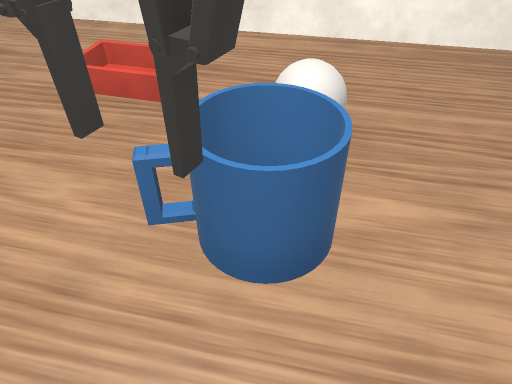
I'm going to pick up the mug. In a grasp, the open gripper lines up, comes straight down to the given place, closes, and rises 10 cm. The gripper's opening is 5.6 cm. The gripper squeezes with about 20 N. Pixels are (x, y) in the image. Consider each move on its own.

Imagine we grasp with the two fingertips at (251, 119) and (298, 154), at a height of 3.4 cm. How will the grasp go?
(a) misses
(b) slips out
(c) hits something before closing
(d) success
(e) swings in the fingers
c

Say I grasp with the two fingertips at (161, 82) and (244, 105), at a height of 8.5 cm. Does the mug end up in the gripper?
No

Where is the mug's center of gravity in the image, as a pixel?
(256, 190)

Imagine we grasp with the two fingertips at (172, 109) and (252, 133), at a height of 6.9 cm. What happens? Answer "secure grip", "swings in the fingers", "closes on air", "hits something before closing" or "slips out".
secure grip

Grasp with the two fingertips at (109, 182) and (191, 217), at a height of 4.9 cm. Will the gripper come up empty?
Yes

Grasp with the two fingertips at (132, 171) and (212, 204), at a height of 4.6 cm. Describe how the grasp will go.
A finger hits the mug on the way in.

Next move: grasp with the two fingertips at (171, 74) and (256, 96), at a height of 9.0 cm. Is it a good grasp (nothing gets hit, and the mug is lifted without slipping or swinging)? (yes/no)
no

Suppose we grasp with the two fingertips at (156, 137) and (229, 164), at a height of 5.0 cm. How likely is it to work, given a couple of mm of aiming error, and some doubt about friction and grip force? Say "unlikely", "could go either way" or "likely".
likely
